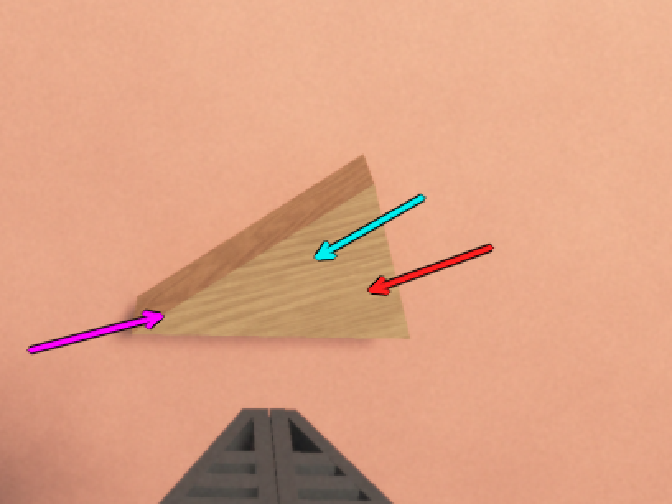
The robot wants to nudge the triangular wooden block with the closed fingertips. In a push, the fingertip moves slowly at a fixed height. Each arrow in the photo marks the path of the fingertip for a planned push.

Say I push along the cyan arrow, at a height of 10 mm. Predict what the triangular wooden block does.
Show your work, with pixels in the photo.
The push goes from (421, 197) to (318, 256).
In the photo, it goes mostly left.
The center of mass is at (300, 271). Projected to the push's height, it's at (299, 267).
The push's line passes through the center of mass.
Pushing left, through the center of mass, slides it with almost no turn.
Answer: It slides along with almost no turn.
